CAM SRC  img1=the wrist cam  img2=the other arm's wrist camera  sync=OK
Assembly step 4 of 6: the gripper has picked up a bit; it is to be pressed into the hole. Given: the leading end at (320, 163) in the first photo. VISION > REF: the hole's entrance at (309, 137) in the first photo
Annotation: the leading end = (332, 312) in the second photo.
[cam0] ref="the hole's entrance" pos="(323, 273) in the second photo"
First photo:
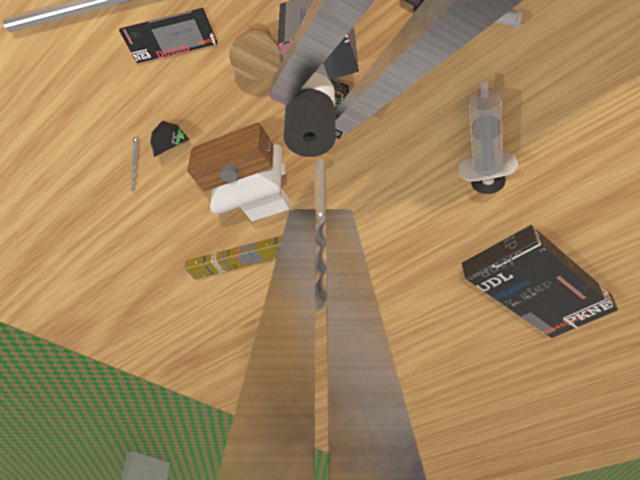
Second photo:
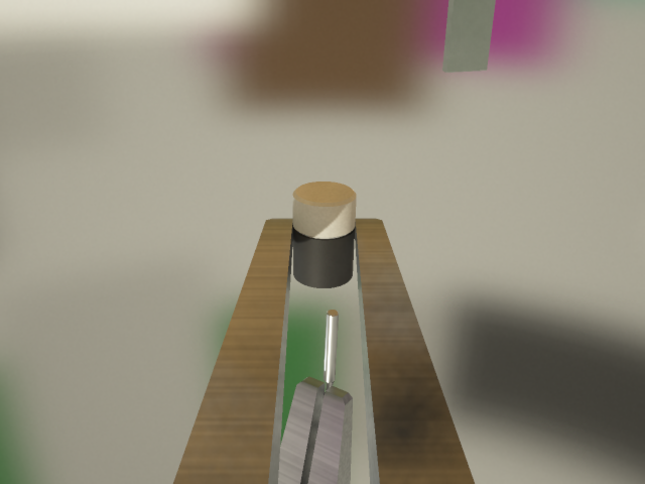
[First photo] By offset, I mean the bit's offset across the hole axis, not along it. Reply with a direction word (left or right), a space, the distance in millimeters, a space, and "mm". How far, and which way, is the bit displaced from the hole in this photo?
right 3 mm
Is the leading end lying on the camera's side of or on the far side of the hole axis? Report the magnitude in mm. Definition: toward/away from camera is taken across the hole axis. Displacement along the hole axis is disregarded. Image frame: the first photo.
0 mm
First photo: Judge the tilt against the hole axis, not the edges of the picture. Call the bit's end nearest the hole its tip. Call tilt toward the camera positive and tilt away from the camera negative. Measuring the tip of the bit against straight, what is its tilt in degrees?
-2°
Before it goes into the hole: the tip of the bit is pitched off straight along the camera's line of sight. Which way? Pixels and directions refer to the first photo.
Away from the lens
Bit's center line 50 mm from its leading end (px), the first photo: (320, 297)
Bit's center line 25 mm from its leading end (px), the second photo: (329, 383)
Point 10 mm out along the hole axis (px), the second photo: (322, 304)
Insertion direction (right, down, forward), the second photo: [0.02, -0.89, -0.45]
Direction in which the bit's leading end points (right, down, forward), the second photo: [0.04, -0.91, -0.42]
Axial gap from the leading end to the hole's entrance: 12 mm
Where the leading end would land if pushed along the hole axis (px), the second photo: (333, 275)
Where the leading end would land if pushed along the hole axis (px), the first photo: (320, 137)
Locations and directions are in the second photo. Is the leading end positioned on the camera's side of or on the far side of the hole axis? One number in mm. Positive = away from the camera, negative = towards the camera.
-1
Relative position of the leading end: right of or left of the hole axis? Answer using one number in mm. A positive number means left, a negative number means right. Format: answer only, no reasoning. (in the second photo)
-3
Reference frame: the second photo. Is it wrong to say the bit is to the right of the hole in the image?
No
